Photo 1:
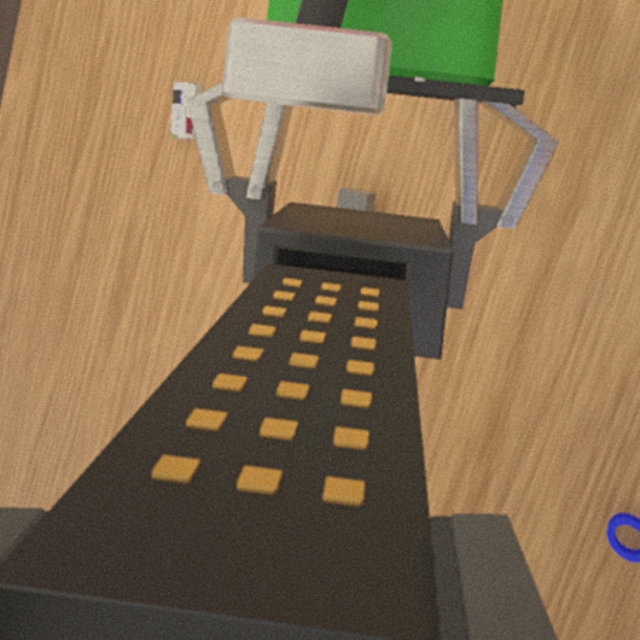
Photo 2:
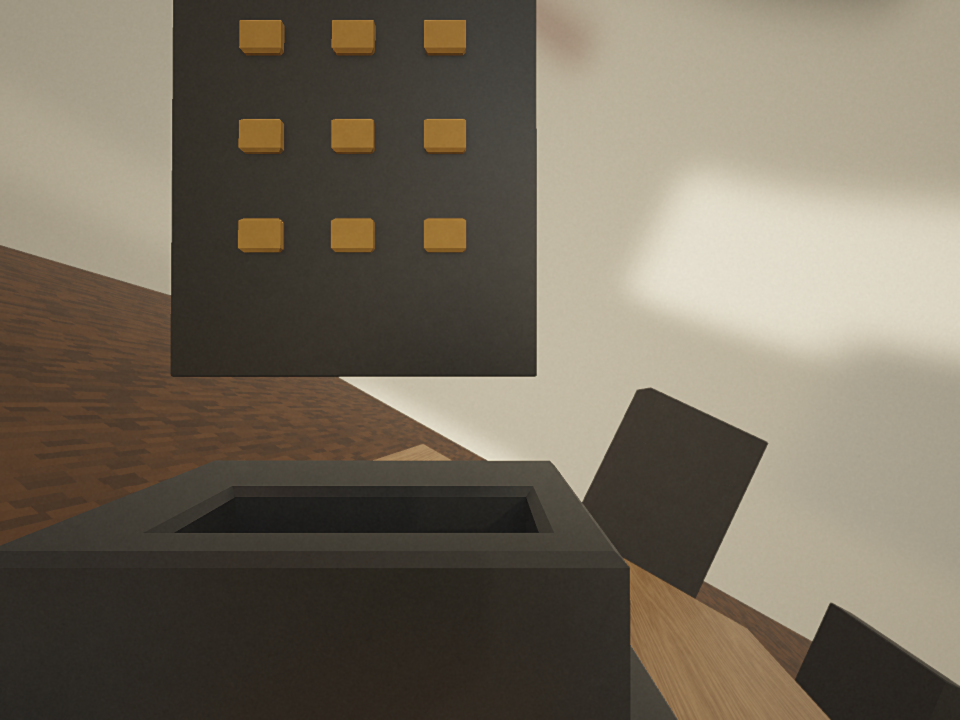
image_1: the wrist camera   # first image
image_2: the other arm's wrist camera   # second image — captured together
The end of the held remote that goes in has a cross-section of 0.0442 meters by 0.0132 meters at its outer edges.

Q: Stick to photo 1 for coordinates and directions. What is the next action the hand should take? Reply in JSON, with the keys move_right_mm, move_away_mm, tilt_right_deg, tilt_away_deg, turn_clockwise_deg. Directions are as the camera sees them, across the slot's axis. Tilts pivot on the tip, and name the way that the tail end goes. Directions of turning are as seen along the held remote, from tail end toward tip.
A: {"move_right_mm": 0.0, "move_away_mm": 0.0, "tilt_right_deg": 0, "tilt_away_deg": 0, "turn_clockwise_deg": 0}
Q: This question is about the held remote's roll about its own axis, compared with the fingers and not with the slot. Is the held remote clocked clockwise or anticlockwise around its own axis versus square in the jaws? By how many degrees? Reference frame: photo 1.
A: clockwise, 7 deg
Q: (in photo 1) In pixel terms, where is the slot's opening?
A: (340, 277)
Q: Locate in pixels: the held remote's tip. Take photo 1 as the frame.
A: (334, 293)
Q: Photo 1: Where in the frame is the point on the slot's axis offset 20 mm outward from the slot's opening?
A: (334, 295)
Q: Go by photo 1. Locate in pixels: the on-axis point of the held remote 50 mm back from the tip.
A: (311, 362)
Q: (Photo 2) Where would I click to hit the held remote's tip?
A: (368, 374)
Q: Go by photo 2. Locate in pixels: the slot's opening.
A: (368, 505)
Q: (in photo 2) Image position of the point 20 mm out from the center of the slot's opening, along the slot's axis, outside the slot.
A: (368, 359)
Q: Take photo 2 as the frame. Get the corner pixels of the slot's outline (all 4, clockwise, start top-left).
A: (162, 528), (235, 488), (525, 488), (541, 528)
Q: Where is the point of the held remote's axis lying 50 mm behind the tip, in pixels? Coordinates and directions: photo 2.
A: (369, 13)
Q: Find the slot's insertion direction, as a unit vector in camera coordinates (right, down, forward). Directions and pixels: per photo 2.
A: [0.00, 1.00, -0.01]
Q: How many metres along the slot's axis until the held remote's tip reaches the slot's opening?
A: 0.0180 m
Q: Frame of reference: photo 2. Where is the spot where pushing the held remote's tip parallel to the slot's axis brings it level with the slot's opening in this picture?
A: (368, 505)
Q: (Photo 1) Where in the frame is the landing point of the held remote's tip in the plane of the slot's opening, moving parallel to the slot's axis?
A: (340, 277)
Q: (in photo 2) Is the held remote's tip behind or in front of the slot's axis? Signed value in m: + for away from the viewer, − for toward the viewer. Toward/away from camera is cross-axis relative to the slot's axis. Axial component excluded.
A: 0.0000
